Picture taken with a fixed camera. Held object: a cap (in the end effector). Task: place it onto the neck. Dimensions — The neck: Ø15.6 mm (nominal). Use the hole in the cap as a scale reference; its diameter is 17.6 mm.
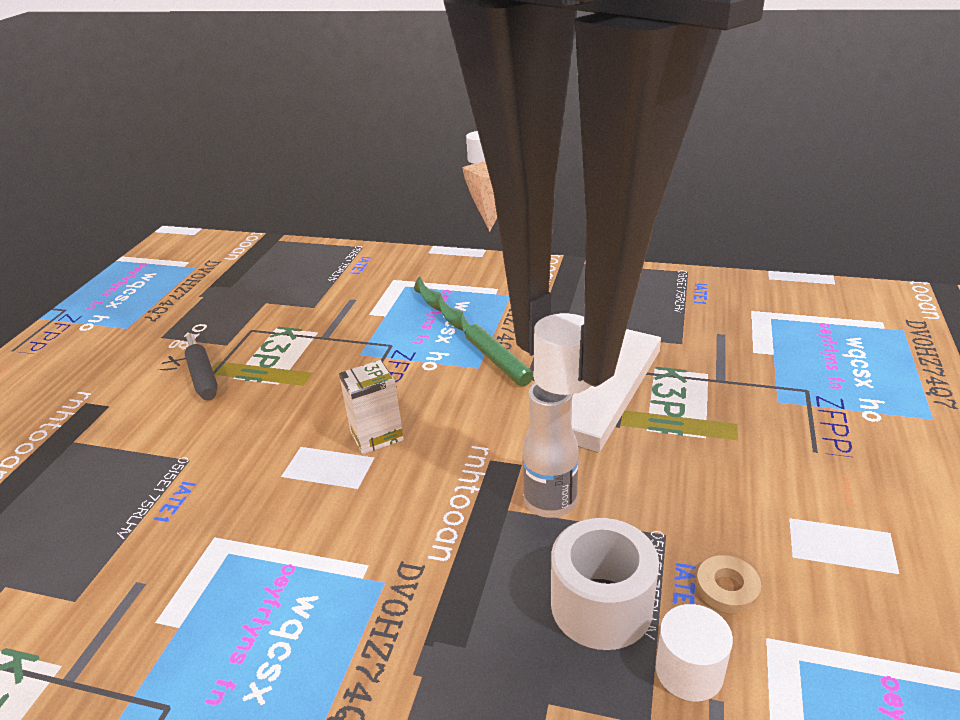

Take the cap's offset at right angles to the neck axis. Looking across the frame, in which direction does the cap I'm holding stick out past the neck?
To the right.

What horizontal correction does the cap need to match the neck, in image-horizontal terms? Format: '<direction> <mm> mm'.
left 4.7 mm

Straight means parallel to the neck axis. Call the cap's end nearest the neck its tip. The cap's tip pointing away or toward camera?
toward

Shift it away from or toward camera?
Away

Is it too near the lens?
Yes

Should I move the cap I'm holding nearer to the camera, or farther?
I should move it farther.
